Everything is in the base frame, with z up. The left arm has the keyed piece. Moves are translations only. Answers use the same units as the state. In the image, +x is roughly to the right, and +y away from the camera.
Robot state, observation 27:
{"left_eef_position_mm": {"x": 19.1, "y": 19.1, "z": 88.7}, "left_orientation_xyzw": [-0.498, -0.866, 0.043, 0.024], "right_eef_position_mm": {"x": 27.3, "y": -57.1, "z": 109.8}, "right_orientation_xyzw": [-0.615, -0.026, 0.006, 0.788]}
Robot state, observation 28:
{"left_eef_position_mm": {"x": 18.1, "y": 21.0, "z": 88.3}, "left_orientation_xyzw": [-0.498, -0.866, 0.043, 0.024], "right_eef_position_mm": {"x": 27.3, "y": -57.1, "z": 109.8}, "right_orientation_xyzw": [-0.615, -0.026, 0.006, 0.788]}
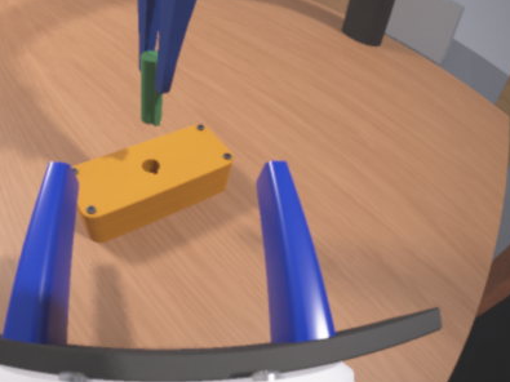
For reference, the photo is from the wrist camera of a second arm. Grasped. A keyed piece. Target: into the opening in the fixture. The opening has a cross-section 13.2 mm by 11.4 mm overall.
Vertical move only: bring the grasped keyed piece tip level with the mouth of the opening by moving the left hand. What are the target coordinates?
{"x": 18.1, "y": 21.0, "z": 50.6}
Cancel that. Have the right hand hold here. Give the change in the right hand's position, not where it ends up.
{"x": 0.0, "y": 0.0, "z": 0.0}
